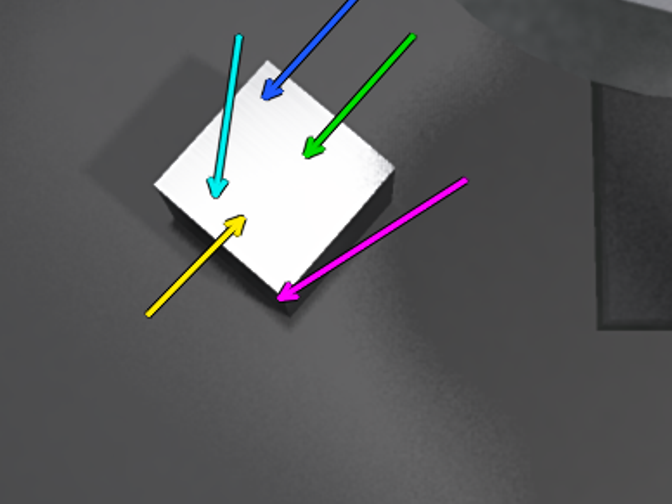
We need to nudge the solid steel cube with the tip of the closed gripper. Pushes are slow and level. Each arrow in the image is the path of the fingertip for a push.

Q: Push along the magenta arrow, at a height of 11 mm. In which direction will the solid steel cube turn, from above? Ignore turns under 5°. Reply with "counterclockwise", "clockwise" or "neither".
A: clockwise
